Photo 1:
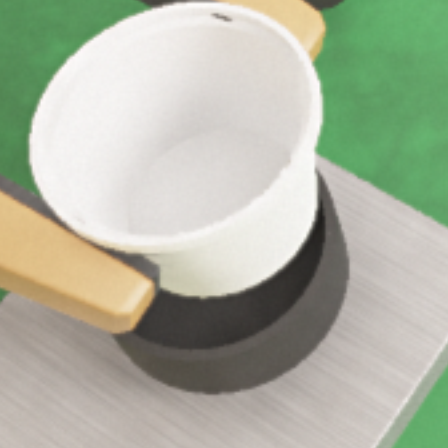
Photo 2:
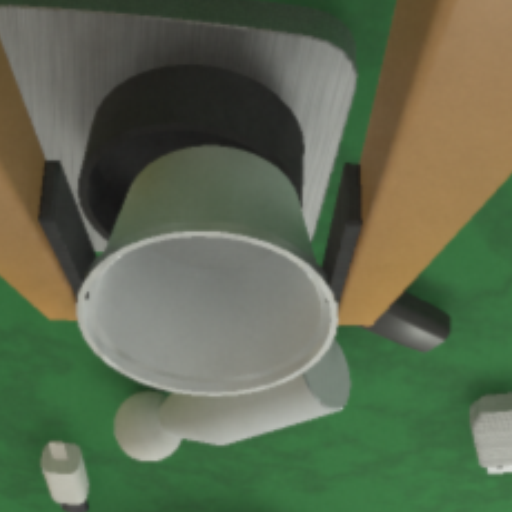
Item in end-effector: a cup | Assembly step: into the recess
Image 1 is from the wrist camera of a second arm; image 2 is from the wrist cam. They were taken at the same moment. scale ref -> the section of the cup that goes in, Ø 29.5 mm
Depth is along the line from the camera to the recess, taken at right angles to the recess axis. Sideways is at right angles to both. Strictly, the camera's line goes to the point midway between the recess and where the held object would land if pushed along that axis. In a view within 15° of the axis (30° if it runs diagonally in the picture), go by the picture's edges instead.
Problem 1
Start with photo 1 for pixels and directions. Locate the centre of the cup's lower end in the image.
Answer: (219, 208)
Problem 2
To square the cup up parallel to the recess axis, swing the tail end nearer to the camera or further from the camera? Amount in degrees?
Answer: 5.7° nearer
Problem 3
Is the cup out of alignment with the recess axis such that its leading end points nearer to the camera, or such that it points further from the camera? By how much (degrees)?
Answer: 5.7° nearer
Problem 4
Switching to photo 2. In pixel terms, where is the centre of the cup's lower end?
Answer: (212, 211)
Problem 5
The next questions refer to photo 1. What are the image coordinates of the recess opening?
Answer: (207, 237)
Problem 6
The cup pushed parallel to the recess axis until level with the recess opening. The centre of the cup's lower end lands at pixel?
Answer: (221, 213)
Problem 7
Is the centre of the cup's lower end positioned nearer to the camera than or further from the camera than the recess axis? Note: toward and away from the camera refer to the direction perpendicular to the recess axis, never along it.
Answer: further
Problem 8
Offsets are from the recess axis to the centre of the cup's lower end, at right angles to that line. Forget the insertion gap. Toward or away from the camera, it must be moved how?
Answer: Toward the camera
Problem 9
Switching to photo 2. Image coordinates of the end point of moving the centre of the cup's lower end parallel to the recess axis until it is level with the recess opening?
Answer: (213, 204)
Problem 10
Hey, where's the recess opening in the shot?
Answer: (189, 203)
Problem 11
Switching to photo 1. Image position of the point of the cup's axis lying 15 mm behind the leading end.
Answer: (192, 154)
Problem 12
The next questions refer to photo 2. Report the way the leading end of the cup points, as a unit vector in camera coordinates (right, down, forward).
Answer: [0.03, -0.84, 0.55]
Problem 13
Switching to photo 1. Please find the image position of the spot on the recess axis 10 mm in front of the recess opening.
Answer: (192, 207)
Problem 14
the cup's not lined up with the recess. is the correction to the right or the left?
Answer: to the left
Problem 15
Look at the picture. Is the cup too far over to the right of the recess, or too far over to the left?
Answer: right
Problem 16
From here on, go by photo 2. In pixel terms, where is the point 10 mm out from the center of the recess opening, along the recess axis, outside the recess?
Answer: (182, 249)
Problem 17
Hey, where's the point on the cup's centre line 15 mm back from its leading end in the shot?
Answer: (209, 277)
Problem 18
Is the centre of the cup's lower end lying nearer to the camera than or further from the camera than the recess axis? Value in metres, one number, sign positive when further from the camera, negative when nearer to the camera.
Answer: -0.0006
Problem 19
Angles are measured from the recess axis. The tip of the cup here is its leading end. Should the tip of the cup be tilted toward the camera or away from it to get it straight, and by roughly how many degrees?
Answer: Toward the camera, 5.4°
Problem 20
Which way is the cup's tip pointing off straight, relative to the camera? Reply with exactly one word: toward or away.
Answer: away
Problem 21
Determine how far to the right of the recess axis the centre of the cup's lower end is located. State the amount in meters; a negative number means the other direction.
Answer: 0.0042
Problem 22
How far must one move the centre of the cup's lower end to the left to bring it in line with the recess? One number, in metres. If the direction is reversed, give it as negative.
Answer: 0.0042
